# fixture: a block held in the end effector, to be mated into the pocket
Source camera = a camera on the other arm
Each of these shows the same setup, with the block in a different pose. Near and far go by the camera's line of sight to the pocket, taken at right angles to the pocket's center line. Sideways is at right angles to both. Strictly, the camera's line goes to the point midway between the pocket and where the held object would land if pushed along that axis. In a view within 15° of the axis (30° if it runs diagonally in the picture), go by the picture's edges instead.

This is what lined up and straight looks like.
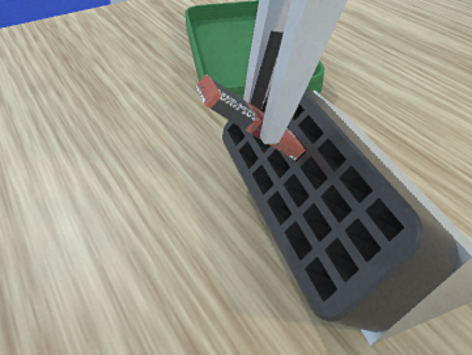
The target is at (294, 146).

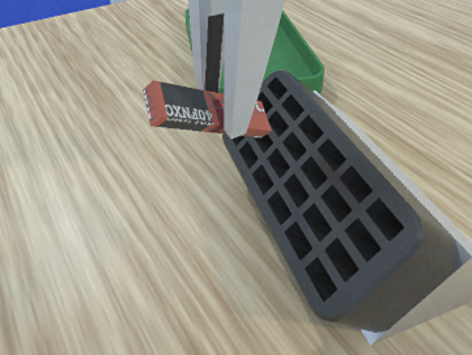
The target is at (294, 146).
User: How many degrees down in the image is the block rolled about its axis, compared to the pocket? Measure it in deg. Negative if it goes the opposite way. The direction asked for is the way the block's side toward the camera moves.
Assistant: 23

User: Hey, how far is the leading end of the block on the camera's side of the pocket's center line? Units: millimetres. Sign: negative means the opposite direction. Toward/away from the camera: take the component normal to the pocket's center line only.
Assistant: -1.9

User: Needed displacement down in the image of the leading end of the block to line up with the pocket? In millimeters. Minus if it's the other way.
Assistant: 1.9

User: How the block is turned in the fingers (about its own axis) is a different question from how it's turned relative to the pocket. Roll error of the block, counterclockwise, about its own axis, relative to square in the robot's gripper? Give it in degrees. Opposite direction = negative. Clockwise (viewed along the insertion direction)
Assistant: -23

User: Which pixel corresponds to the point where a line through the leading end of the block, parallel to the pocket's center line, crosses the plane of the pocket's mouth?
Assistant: (293, 141)

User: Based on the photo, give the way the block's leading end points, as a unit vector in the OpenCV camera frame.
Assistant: [0.68, 0.12, 0.72]

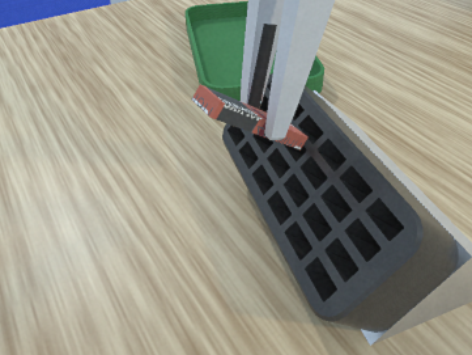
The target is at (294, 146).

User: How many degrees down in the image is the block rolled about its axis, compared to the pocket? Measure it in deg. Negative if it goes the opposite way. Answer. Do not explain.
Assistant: -10

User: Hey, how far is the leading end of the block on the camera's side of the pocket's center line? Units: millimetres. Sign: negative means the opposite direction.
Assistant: 0.9

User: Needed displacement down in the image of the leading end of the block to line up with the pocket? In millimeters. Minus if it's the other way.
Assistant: 4.0

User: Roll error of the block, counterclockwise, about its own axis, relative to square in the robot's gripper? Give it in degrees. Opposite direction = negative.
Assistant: -1

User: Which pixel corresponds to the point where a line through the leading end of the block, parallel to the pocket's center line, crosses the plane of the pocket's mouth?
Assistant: (300, 139)

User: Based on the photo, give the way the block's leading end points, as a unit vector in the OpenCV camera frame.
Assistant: [0.64, 0.27, 0.72]

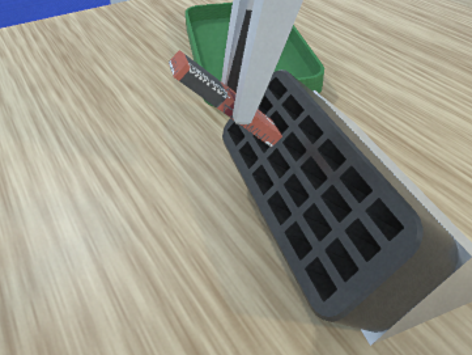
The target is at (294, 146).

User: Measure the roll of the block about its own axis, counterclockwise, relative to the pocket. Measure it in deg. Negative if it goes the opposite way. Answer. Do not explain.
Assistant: 0

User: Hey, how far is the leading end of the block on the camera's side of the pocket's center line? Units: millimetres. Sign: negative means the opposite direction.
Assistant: -3.7

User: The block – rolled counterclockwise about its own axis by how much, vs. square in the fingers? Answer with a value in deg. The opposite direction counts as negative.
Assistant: 0

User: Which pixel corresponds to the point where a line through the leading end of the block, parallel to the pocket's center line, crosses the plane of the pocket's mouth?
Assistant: (288, 144)

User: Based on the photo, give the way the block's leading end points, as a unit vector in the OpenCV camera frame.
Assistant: [0.67, 0.51, 0.54]

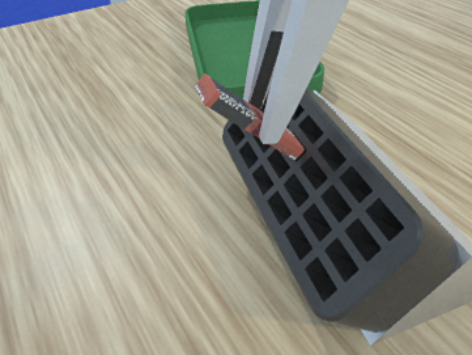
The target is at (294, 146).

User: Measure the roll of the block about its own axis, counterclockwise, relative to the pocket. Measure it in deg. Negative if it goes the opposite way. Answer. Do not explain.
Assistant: 0

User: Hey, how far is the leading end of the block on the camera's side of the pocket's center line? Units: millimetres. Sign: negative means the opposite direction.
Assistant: 0.1

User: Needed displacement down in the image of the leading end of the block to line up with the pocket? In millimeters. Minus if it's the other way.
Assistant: 0.0

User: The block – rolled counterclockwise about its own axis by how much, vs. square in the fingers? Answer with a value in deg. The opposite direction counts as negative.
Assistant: 2

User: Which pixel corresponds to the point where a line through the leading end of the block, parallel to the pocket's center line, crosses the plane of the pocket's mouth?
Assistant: (294, 146)

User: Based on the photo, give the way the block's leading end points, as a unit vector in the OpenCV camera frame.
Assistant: [0.66, 0.44, 0.61]

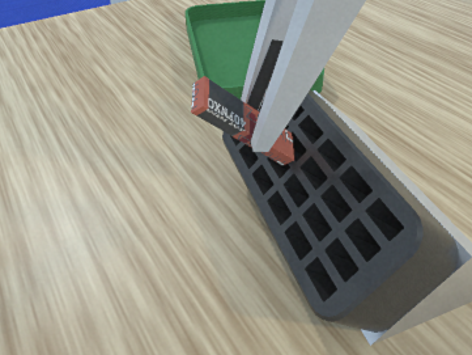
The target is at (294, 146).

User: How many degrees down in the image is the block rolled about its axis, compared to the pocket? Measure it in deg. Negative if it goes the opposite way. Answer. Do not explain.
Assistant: 27

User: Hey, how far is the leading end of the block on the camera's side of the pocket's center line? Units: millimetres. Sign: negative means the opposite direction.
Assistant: -0.9

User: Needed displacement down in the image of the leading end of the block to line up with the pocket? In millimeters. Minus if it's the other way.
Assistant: -2.8

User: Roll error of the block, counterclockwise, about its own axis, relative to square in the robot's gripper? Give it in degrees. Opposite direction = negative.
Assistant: -16

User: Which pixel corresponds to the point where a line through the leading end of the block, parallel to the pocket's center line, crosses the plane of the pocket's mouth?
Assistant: (289, 150)

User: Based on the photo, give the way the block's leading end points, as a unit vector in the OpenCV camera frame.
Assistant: [0.66, 0.43, 0.61]

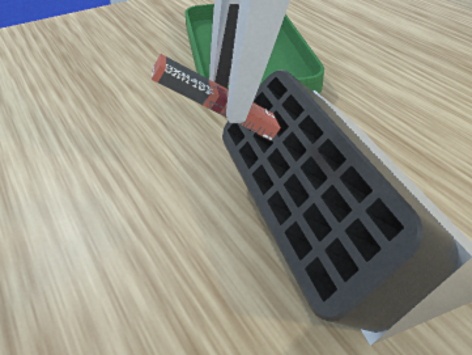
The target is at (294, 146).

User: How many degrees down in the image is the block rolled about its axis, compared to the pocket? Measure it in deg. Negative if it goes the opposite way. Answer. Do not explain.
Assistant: 0

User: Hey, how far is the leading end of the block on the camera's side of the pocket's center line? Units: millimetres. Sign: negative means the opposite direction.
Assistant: 0.2

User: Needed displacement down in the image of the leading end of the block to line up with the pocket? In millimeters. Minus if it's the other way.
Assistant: 2.0

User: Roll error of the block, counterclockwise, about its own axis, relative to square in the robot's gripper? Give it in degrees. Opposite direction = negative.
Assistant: 1

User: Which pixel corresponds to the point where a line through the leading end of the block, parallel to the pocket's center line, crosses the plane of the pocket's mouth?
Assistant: (296, 142)

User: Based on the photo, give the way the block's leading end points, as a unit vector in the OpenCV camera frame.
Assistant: [0.83, 0.44, 0.35]

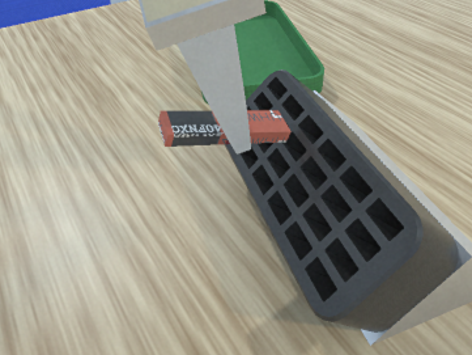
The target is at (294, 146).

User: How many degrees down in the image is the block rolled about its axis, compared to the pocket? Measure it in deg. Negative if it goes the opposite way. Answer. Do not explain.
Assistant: 7

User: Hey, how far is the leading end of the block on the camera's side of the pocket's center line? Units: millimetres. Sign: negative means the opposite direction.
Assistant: -5.7

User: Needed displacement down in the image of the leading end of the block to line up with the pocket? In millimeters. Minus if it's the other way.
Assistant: 4.6

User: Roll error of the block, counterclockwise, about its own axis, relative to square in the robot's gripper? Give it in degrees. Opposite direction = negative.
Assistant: 8

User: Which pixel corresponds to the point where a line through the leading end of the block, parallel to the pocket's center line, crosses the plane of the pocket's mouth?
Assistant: (292, 133)

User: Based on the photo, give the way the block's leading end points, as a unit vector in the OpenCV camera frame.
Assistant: [0.90, 0.00, 0.45]
